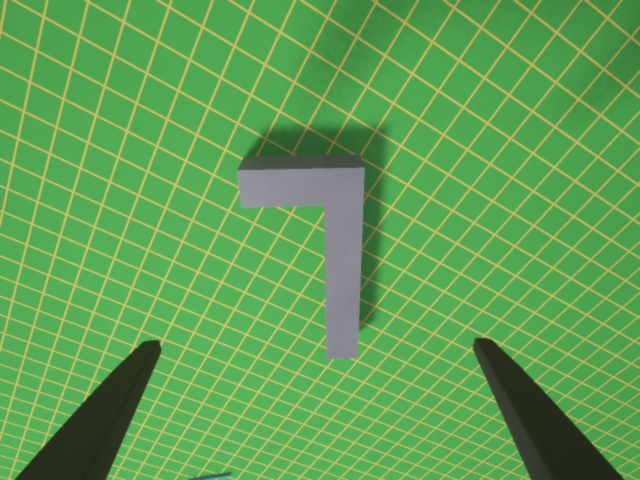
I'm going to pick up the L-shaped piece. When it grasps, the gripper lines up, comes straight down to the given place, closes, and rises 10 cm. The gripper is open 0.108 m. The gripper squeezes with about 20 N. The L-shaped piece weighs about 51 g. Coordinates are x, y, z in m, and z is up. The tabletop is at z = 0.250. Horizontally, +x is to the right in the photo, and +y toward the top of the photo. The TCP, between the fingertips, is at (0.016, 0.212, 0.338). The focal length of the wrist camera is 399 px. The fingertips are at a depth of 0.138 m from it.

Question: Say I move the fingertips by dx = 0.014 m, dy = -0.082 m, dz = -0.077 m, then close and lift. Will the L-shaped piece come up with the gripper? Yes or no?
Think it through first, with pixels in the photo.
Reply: Open fingertips: (252, 356) and (428, 354)
Their height above the table: 0.011 m
Way in: clear.
Between the pads: nothing. They close 0.003 m to the side of it.
Answer: No

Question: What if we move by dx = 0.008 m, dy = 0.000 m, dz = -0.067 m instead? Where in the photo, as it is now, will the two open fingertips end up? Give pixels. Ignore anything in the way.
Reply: (223, 247) and (442, 246)

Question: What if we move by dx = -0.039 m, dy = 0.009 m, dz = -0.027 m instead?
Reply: (79, 279) and (354, 277)
